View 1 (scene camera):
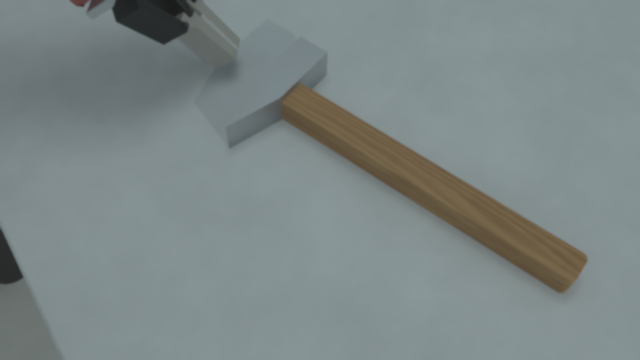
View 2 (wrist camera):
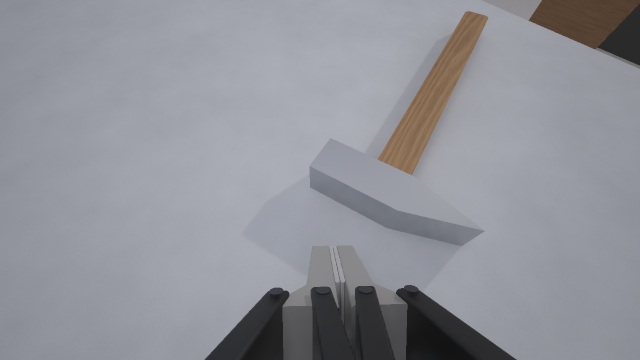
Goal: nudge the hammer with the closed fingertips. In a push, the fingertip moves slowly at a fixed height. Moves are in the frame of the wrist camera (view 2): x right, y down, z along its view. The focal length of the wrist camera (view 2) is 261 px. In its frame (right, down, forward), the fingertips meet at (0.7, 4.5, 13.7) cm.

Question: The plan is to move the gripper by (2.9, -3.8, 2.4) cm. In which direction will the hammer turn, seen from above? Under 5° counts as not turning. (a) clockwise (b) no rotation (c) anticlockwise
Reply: b

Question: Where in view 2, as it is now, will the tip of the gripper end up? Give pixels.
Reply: (377, 190)

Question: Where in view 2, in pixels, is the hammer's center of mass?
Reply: (386, 172)

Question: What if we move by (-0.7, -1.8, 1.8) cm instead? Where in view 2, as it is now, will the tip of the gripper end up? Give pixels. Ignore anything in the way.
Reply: (318, 224)
